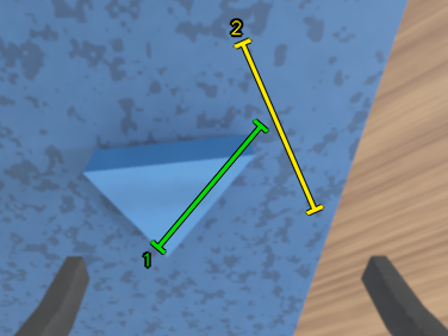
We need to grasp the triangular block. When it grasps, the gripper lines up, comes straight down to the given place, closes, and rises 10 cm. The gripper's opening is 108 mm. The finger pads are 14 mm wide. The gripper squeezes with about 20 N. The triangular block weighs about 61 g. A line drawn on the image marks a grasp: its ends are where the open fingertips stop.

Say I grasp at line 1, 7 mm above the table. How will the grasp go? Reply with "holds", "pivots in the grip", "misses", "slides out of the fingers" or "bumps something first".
holds
